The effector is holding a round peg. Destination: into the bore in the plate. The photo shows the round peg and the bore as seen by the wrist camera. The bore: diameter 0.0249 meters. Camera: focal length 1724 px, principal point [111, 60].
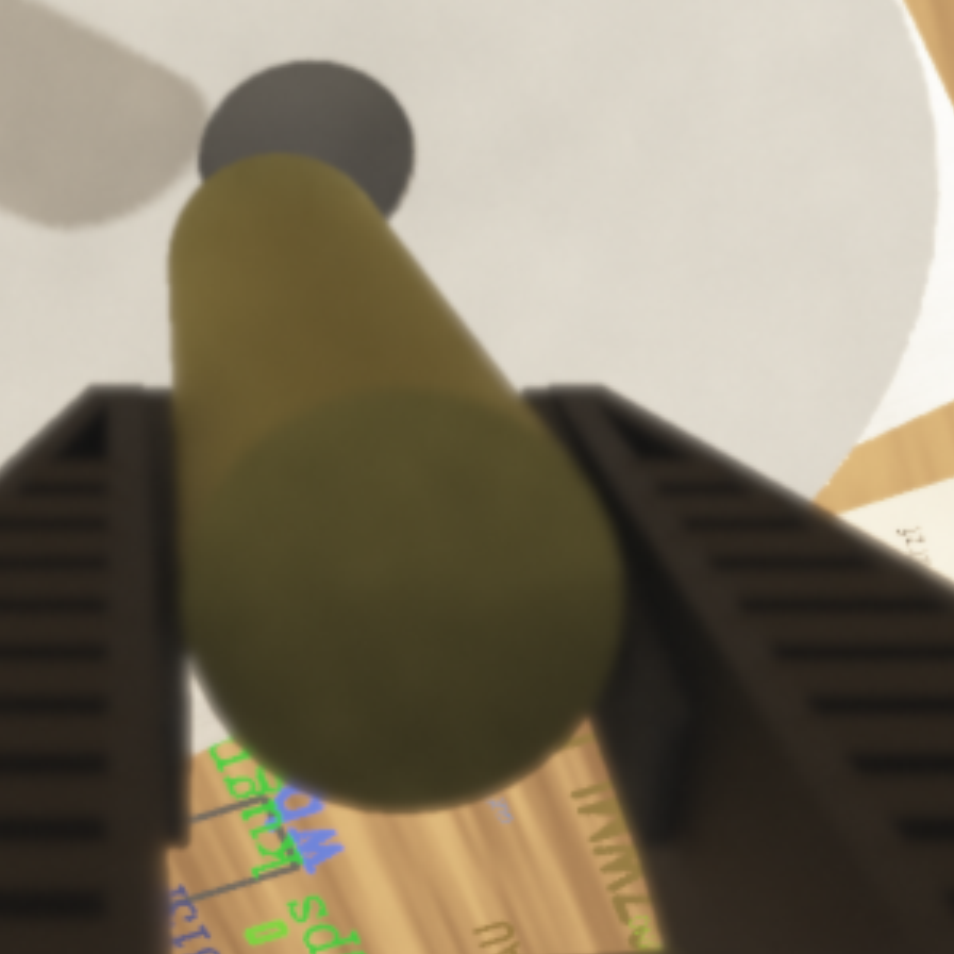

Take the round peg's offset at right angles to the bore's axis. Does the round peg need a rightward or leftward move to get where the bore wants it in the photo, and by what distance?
Rightward, 5.4 mm
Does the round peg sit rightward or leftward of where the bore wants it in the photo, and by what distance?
Leftward, 5.4 mm
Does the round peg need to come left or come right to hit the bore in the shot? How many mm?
Right, 5.4 mm
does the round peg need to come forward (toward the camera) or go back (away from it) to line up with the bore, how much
forward, 2.6 mm
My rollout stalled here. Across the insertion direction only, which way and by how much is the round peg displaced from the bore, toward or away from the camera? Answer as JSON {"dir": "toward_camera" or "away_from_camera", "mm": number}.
{"dir": "away_from_camera", "mm": 2.6}
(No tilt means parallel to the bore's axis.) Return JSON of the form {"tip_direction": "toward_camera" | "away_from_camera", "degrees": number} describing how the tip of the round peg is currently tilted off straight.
{"tip_direction": "away_from_camera", "degrees": 17}
